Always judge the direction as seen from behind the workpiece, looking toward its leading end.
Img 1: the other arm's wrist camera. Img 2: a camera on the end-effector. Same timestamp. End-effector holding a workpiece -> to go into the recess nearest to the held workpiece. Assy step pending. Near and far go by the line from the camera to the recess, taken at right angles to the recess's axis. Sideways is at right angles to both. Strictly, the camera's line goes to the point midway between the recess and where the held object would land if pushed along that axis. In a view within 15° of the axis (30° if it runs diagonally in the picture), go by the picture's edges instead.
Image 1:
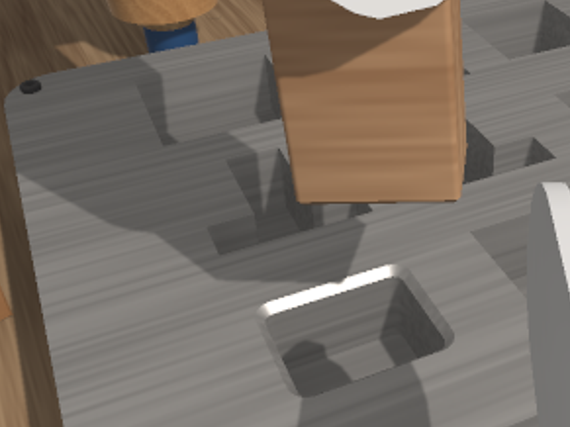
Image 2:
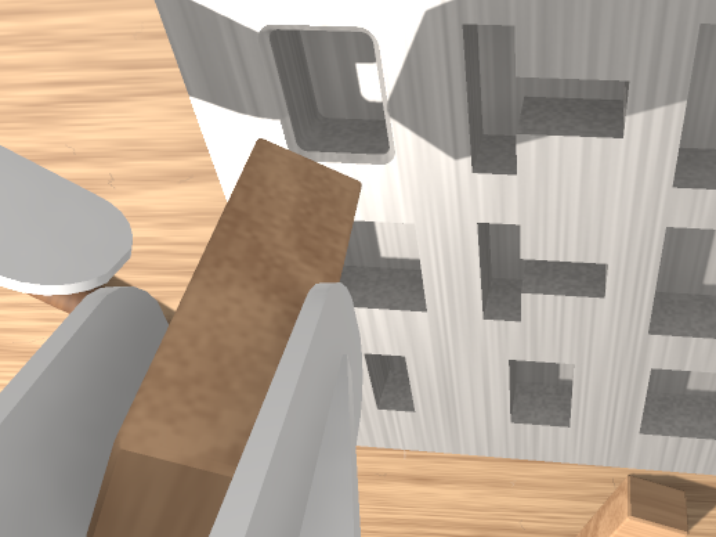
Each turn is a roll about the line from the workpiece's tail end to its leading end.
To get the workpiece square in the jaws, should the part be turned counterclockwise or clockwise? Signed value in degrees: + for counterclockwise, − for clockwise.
30.7
